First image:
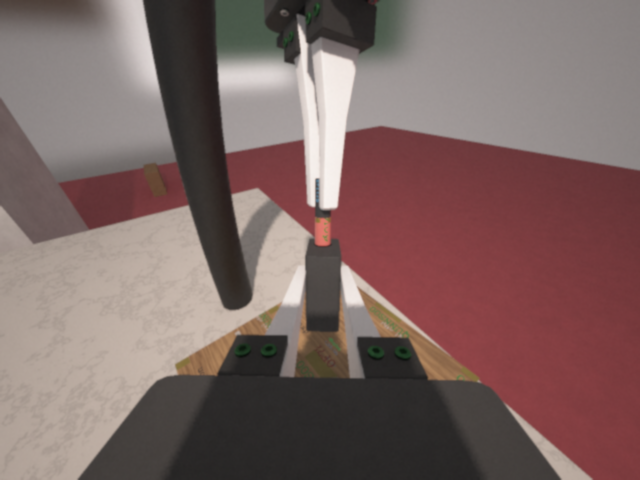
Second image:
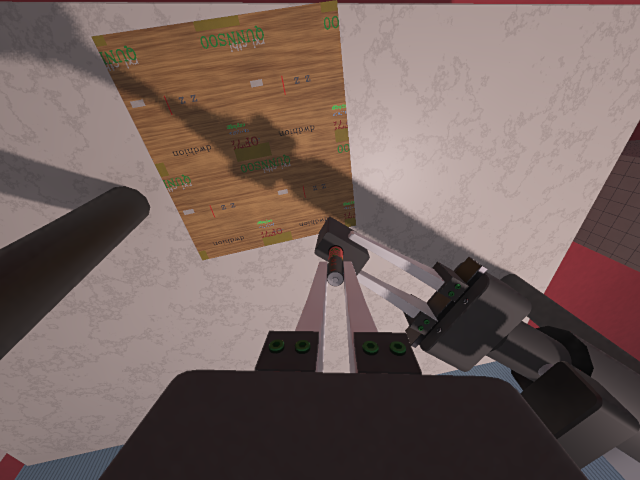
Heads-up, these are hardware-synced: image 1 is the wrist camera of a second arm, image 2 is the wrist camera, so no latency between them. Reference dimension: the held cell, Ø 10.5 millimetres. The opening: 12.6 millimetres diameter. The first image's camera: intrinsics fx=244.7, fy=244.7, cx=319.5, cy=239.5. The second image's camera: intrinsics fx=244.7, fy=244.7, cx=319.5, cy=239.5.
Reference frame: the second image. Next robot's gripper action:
It's lined up and straight, so guide it straight in.
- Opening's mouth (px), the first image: (322,244)
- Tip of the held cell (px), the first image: (322,244)
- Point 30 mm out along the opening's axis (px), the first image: (323,200)
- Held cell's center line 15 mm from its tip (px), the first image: (322,222)
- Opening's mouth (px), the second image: (335,252)
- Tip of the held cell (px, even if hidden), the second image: (335,252)
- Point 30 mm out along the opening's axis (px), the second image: (335,269)
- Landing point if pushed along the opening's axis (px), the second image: (335,252)
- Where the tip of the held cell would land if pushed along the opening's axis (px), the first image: (322,244)
